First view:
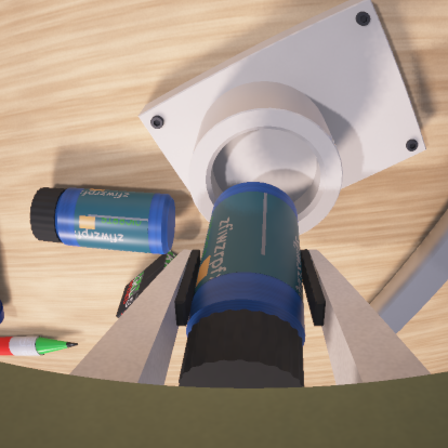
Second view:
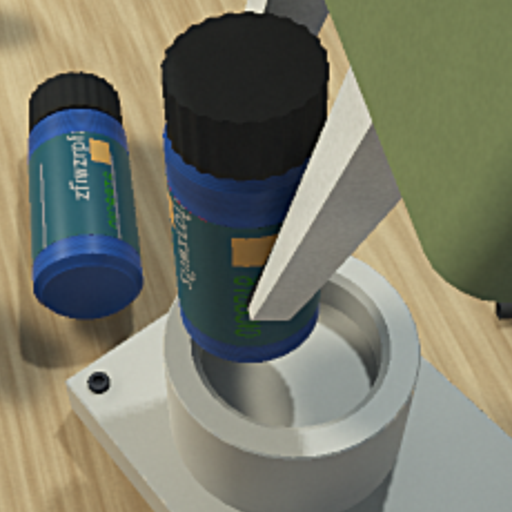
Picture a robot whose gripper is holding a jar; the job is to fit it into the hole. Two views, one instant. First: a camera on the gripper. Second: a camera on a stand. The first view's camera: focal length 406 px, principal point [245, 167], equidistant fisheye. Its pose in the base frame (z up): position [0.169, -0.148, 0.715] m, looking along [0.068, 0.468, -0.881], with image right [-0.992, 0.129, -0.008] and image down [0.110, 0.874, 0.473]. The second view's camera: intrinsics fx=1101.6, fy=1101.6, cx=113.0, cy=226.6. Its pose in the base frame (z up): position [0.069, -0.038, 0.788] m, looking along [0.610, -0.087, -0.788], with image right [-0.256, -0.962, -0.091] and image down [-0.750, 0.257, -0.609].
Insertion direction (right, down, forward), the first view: [0.01, -0.47, 0.88]
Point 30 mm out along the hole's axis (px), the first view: [270, 242]
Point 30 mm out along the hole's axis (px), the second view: [295, 248]
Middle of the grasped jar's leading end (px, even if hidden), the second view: [249, 311]
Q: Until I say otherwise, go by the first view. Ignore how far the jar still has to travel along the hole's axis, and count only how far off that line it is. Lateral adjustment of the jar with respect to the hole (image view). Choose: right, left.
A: Right
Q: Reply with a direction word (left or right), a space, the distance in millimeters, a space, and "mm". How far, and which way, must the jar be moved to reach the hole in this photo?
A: right 4 mm
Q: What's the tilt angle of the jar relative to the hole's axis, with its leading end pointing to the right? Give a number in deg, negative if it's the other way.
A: 3
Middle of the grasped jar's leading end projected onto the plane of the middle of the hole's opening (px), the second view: [249, 332]
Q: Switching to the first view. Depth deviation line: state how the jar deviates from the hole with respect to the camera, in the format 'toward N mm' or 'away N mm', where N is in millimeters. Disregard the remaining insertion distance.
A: away 7 mm
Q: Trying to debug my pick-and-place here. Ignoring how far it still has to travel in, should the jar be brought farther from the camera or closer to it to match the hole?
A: Closer
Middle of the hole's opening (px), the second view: [289, 341]
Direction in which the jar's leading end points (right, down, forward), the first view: [0.06, -0.48, 0.88]
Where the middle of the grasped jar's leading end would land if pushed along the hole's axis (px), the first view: [254, 201]
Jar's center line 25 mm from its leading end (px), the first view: [250, 270]
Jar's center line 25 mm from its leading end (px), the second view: [247, 224]
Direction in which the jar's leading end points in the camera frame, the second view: [0.11, 0.65, 0.75]
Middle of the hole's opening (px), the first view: [266, 182]
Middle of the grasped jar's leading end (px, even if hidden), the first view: [254, 214]
